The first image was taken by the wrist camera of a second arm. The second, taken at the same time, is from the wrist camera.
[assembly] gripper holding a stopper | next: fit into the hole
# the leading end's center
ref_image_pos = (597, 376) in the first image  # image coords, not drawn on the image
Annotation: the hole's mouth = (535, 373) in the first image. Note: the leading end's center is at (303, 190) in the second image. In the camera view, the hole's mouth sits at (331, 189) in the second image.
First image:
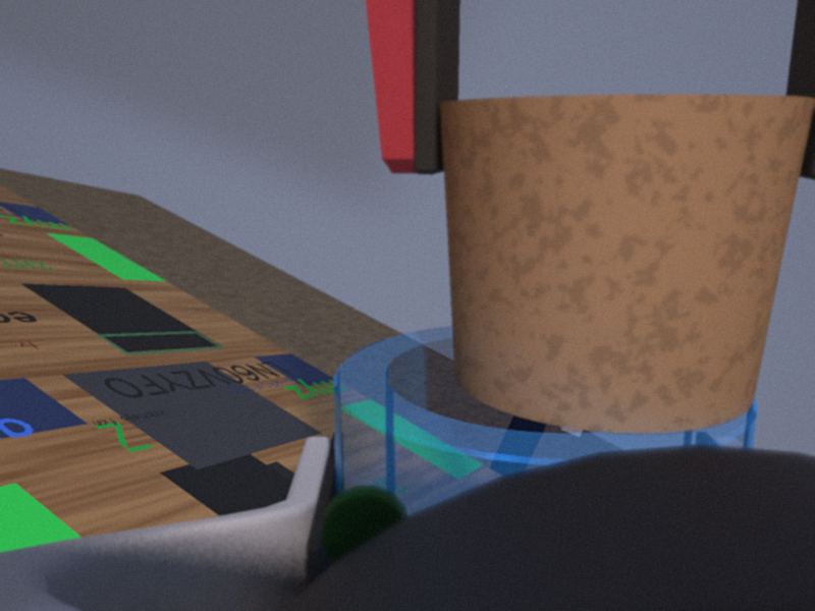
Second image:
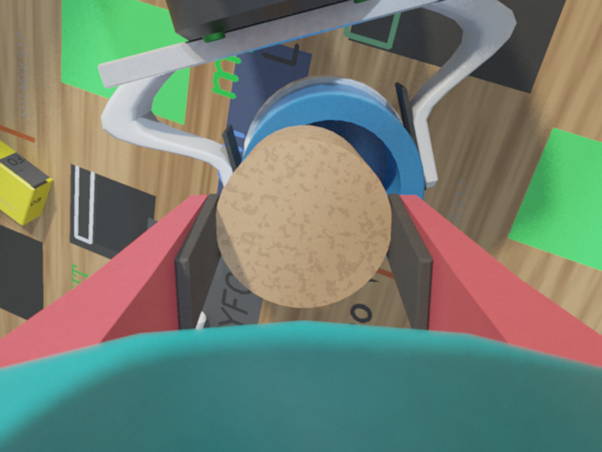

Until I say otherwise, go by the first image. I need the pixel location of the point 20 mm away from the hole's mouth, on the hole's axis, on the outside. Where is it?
(543, 195)
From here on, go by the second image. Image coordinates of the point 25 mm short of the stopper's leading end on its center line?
(303, 220)
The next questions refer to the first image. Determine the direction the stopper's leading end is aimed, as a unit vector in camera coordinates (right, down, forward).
[0.00, 0.97, 0.24]
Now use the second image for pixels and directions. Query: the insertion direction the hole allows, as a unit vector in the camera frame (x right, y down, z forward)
[0.00, -0.30, 0.95]
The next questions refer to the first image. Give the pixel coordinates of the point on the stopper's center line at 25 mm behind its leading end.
(612, 145)
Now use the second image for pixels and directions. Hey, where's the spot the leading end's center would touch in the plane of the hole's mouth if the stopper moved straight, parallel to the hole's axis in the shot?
(303, 190)
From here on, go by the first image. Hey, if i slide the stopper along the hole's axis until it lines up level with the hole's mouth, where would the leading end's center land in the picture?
(596, 377)
